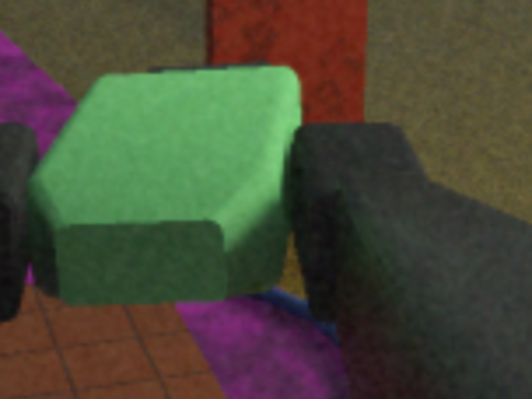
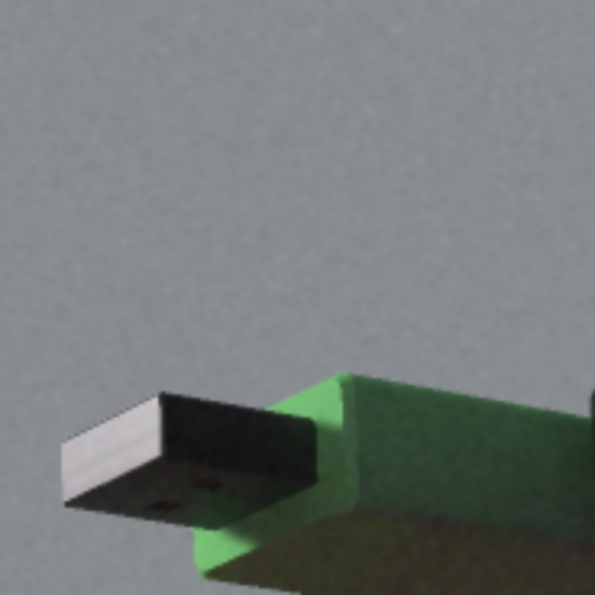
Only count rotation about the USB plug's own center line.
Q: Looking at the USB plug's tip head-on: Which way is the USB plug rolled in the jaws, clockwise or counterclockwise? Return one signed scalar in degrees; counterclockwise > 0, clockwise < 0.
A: -5

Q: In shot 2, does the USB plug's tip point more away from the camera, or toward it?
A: Toward

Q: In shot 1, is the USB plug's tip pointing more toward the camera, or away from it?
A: Away

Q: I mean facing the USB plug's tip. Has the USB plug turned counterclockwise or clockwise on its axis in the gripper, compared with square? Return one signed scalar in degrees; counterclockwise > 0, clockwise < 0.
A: -5

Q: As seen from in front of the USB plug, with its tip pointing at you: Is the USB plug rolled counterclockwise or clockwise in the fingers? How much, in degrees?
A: Clockwise, 5 deg

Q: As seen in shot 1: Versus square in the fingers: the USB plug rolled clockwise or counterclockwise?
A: Counterclockwise
